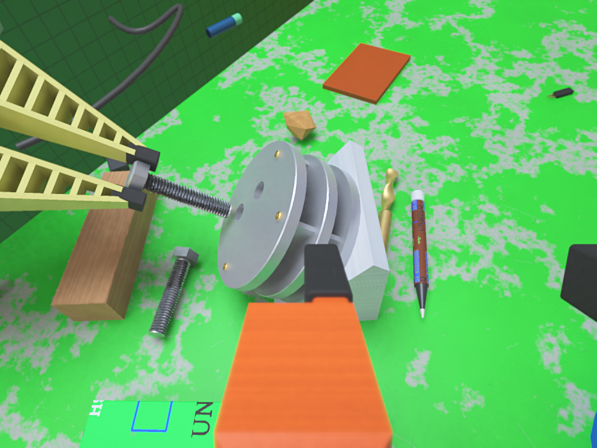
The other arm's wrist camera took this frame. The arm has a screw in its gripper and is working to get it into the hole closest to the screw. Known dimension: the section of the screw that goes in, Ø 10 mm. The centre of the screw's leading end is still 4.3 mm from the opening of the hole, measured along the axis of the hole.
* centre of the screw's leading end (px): [228, 210]
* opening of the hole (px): [239, 212]
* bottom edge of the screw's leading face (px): [225, 218]
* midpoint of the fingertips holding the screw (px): [151, 182]
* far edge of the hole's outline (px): [236, 211]
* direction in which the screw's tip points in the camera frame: [0.82, 0.31, 0.49]
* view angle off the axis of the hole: 70°
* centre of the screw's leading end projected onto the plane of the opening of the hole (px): [234, 213]
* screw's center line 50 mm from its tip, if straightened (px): [141, 179]

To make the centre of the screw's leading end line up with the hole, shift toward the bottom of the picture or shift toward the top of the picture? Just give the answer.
up

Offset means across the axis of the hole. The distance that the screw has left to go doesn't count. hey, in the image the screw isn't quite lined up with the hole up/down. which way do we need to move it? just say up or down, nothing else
up

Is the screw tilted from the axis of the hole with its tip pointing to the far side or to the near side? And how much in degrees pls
0°

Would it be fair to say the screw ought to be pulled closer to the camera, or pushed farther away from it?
pulled

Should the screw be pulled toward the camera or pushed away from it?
pulled
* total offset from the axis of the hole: 6.3 mm
